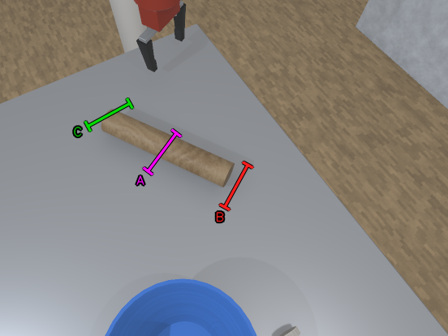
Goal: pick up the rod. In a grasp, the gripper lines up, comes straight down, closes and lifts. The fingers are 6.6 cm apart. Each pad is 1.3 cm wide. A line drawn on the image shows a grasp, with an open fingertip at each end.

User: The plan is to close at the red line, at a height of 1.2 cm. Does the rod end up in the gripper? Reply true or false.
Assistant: false
